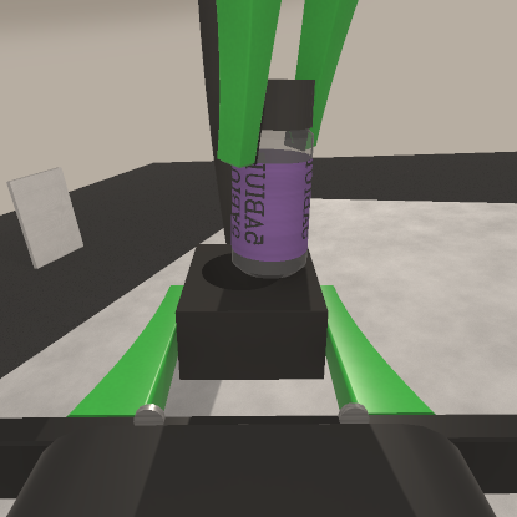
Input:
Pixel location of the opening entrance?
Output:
(242, 269)
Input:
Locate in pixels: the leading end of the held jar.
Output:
(268, 264)
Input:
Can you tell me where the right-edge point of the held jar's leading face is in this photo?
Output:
(299, 264)
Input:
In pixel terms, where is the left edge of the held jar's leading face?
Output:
(238, 263)
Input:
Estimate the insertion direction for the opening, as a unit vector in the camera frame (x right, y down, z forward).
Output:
[0.00, 0.95, 0.31]
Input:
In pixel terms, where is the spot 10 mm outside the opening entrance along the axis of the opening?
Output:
(242, 237)
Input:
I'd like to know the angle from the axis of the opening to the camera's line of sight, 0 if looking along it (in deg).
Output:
62°
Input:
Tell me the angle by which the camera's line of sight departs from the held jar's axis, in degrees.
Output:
64°
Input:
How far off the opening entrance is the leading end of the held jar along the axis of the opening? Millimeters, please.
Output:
0.4 mm
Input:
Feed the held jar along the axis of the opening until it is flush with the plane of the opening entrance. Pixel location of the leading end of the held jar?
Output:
(268, 265)
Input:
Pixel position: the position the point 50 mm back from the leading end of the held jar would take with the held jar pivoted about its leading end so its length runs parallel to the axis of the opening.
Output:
(271, 90)
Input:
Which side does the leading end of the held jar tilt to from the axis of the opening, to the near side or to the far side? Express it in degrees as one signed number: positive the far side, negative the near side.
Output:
-1
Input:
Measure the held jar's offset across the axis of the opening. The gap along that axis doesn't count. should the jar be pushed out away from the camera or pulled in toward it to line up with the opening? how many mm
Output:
pulled in toward the camera, 2.7 mm
